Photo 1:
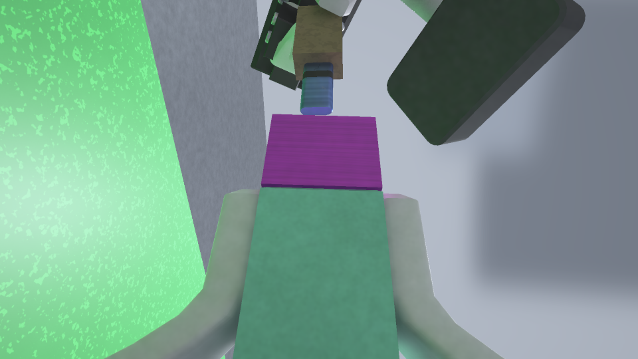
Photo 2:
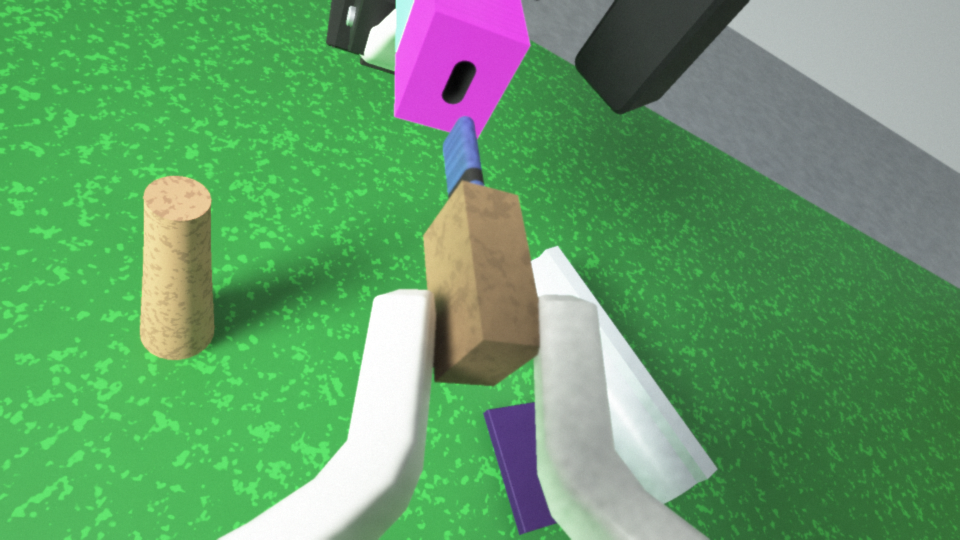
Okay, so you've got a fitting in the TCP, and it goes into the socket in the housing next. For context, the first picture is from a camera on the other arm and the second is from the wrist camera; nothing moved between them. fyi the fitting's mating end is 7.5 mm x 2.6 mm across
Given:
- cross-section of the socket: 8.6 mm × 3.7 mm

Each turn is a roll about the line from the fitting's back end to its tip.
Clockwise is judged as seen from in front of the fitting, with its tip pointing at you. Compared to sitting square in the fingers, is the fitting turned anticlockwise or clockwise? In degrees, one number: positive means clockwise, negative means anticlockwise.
-28
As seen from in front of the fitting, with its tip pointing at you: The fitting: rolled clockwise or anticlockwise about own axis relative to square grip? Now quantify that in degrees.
anticlockwise, 28 deg
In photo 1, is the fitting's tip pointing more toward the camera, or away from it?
toward
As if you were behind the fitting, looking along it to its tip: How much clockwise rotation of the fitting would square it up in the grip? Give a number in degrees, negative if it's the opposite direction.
-28
